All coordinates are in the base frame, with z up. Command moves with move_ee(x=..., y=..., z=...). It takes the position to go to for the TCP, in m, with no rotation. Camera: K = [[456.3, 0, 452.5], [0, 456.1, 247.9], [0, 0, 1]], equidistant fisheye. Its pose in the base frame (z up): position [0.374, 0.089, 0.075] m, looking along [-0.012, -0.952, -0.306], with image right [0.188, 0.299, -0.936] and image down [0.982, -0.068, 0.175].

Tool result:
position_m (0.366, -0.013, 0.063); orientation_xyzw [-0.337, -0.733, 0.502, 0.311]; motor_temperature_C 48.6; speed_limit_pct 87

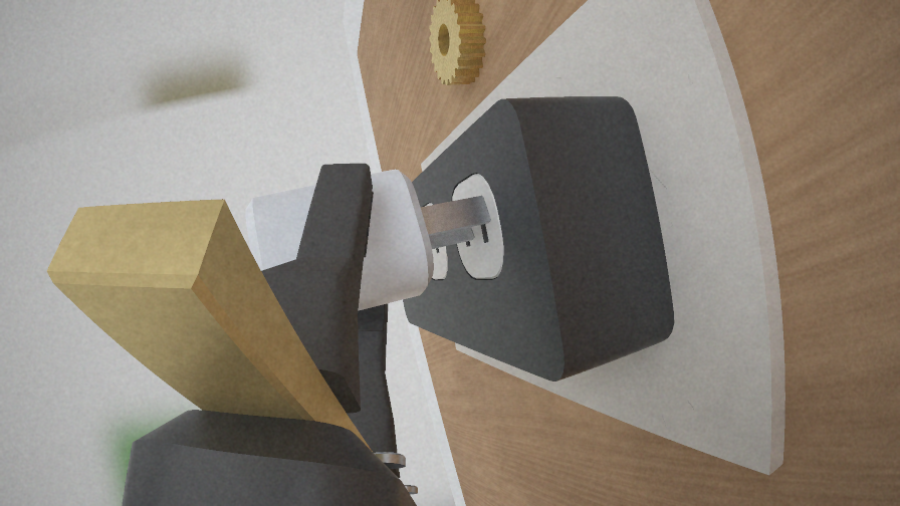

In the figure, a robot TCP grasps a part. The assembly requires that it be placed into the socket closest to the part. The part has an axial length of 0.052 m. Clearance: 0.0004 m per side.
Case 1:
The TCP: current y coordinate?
-0.013

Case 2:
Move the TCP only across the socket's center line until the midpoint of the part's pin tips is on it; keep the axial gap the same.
move_ee(x=0.368, y=-0.018, z=0.063)
